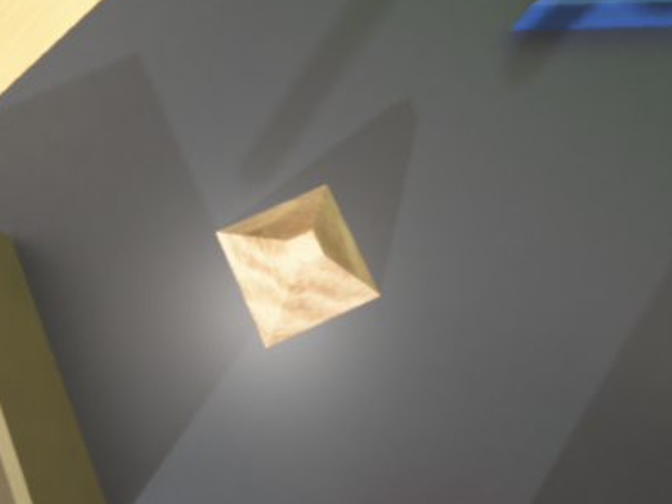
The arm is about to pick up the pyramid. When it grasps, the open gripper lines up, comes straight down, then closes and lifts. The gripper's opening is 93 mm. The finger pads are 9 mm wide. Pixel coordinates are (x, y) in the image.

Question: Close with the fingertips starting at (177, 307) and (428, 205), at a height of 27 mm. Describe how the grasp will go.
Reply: It's held firmly, and lifts cleanly.
